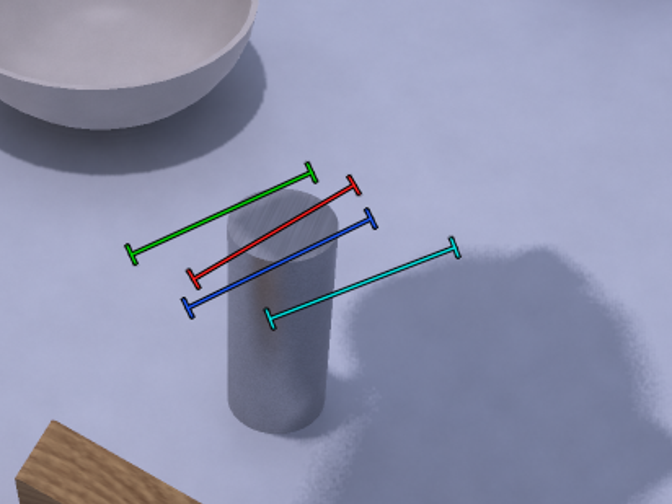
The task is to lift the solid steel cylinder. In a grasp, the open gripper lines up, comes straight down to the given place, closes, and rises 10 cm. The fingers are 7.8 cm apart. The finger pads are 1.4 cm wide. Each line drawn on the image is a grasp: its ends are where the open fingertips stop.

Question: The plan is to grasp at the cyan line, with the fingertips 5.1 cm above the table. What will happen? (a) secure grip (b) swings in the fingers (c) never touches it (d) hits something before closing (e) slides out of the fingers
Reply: d
